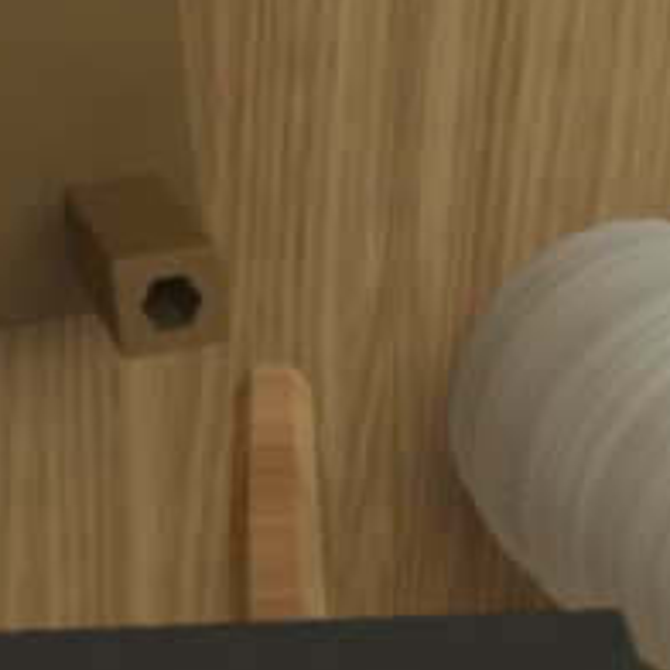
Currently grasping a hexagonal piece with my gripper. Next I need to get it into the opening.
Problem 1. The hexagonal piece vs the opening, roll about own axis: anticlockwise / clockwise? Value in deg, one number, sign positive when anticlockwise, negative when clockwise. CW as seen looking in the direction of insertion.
-2
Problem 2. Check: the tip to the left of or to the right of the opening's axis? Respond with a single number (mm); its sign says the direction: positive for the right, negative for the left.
+0.2
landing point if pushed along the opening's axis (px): (172, 257)
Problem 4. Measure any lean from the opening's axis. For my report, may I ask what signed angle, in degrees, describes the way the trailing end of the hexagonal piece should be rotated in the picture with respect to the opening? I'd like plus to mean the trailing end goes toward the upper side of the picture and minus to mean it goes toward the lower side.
+2°
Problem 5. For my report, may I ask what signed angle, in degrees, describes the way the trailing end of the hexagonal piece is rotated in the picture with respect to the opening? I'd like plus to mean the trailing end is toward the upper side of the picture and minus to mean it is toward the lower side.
-2°
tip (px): (271, 390)
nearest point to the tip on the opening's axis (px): (270, 444)
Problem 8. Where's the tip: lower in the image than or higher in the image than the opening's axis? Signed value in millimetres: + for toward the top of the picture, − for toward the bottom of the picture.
+6.4
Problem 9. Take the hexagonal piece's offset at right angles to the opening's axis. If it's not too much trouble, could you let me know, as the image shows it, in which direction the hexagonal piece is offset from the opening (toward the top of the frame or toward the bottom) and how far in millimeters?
Toward the top of the frame, 6.4 mm
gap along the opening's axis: 45.7 mm
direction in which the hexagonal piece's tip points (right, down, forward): [0.00, -0.43, 0.90]
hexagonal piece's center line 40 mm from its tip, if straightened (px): (404, 566)
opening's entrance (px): (171, 303)
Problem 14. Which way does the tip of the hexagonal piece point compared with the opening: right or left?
Right
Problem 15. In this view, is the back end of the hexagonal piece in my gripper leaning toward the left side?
Yes
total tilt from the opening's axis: 16 degrees
